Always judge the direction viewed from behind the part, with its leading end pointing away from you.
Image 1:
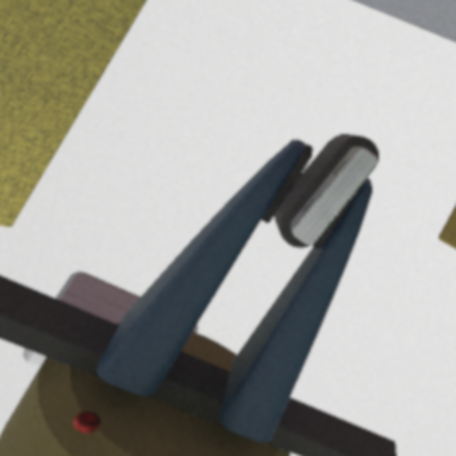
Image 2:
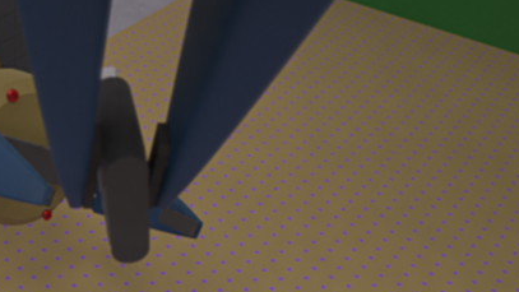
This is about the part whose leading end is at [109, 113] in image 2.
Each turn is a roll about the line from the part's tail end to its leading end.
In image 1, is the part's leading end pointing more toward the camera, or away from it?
toward
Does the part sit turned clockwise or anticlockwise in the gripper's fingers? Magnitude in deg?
anticlockwise, 9°
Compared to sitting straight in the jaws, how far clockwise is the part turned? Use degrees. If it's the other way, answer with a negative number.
-9
